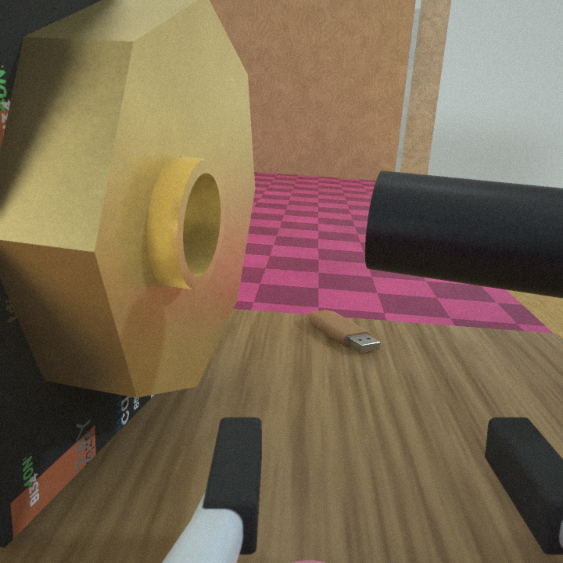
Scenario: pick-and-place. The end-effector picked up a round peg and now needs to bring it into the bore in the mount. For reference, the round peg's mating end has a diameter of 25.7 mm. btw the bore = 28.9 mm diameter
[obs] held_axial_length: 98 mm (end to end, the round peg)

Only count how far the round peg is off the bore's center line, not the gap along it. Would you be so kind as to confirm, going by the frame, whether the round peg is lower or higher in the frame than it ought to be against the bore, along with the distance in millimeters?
Higher, 6.3 mm
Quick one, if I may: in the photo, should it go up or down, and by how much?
Down, 6.3 mm
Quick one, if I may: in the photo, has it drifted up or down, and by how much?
Up, 6.3 mm
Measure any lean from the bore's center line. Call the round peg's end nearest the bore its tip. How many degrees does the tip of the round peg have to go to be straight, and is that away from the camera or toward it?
6°, toward the camera
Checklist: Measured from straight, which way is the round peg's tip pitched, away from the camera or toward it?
The tip is pitched 6° away from the camera.
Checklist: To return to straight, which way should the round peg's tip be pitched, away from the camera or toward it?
The tip should be pitched 6° toward the camera.
